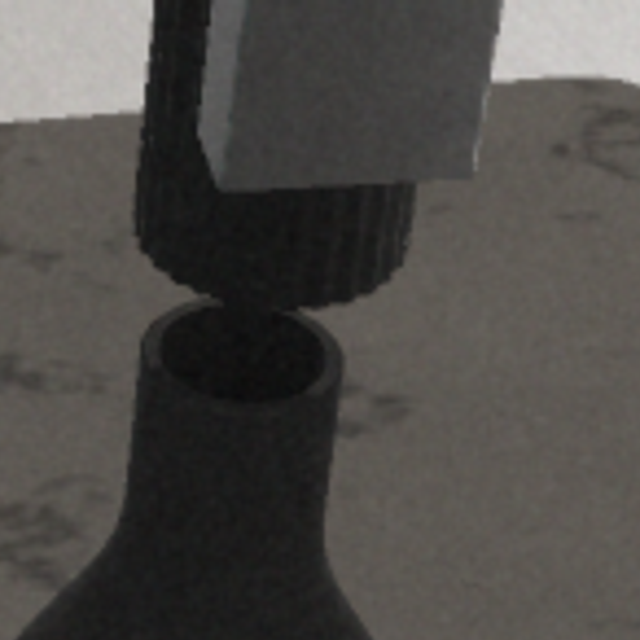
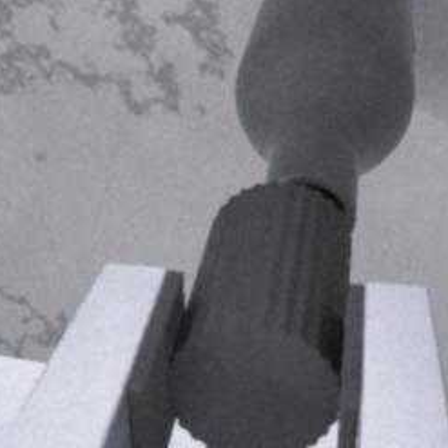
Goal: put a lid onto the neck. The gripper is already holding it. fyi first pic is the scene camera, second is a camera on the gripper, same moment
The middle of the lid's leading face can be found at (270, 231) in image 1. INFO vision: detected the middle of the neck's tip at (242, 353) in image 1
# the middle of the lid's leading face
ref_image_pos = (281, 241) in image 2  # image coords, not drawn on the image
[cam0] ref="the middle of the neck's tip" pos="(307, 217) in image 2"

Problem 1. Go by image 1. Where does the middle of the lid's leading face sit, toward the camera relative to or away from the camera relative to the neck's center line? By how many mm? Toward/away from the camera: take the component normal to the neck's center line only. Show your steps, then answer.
Image 1: leading end at (270, 231), neck at (242, 353)
Image 2: leading end at (281, 241), neck at (307, 217)
Let g be the gap along the axis, d the offset away from image 1's camera, and s the offset to the right in image 1
s ≈ 1.1 mm
In image 1 it looks 10.1 mm out along the axis: 0.82 g + 0.57 d = 10.1
In image 2 it looks -3.6 mm across the axis (right is positive): -0.98 d + 0.2 s = -3.6
Solving: g = 9.6 mm, d = 3.9 mm
Answer: away, 3.9 mm

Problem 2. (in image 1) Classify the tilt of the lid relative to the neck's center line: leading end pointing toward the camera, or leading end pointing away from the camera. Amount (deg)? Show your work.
If it were straight, the lid would be seen about 56° from end-on
It's seen about 56° from end-on
Its tail end leans 56 - 56 = 0°
Answer: 0 degrees

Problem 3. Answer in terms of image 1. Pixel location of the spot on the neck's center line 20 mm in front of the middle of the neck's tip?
(266, 150)

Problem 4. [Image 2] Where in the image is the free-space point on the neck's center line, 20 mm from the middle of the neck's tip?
(295, 297)

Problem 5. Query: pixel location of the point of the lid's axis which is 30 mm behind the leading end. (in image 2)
(254, 389)

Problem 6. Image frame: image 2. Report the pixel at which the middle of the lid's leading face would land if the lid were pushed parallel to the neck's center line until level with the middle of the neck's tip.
(287, 205)

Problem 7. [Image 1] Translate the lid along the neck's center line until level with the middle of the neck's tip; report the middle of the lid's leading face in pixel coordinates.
(258, 327)

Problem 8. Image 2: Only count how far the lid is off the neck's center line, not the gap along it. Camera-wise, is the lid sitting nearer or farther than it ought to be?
nearer
